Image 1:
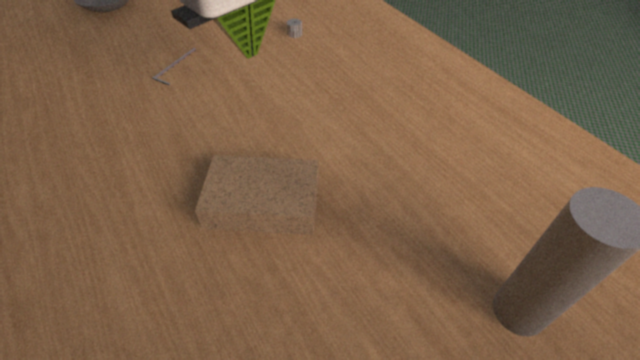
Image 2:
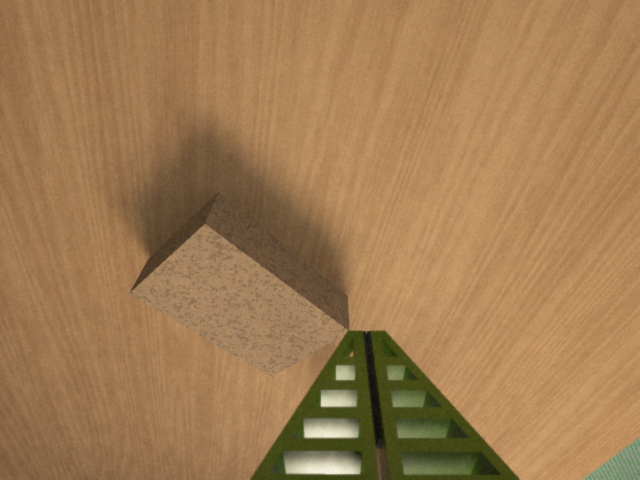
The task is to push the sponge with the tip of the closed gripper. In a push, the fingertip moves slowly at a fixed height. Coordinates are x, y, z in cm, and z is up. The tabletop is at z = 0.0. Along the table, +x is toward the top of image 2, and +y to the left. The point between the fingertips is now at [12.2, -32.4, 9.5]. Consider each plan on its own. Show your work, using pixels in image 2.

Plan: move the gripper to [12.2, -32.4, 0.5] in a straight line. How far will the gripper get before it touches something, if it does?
Path of the gripper's tip: [366, 335] to [350, 176]
Height above the table: 9.5 cm to 0.5 cm
Nothing is in the way.
Answer: All the way

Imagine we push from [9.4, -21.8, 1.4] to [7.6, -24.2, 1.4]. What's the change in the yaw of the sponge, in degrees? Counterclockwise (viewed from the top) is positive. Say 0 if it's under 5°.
Center of mass: [247, 294]
Path: [125, 236] to [183, 265]
Looking along the push, its line passes 0.1 cm right of the center of mass.
That leaves almost no lever to turn it.
Answer: 0
